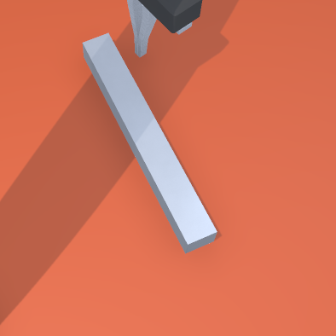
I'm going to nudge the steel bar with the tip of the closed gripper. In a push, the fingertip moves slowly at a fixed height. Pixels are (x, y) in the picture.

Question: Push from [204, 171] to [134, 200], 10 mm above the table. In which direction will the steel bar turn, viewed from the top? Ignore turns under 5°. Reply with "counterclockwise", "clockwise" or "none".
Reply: clockwise
